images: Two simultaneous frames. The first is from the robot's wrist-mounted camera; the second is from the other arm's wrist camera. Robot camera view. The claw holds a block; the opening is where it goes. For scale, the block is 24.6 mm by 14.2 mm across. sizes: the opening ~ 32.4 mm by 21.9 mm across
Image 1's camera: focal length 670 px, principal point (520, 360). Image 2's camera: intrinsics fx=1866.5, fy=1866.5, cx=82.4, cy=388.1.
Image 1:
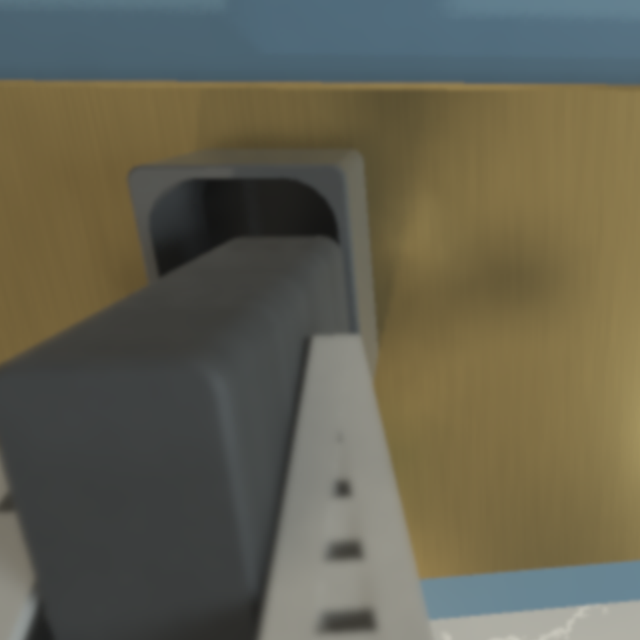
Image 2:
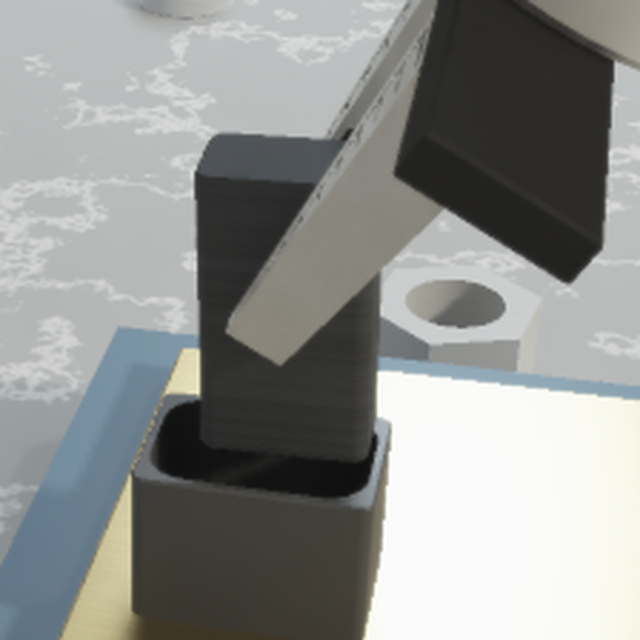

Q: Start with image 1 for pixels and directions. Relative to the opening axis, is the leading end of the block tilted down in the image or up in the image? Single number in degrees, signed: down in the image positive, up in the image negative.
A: +2

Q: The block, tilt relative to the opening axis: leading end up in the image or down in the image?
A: down

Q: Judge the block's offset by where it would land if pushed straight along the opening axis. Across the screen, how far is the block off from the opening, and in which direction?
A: 4.3 mm to the right

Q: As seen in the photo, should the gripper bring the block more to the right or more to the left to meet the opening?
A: It should bring it more to the left.

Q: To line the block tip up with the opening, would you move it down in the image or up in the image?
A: up

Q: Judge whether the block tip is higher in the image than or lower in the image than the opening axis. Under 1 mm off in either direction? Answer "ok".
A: lower

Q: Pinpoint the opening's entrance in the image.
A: (257, 309)

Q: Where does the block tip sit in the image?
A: (293, 332)

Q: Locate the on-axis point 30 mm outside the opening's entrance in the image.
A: (177, 412)

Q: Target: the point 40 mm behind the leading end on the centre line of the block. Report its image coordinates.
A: (166, 498)

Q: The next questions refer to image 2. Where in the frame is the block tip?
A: (289, 429)

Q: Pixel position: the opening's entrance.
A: (264, 447)

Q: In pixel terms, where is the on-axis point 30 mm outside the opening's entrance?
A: (271, 267)

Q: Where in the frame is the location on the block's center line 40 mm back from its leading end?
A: (290, 192)

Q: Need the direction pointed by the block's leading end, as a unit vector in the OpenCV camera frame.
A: [0.06, 0.83, 0.56]

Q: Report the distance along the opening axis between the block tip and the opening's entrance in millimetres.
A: 0.8 mm

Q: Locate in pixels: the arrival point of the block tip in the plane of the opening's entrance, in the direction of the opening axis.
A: (289, 434)

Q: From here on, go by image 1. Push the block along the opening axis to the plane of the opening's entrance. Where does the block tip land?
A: (294, 330)
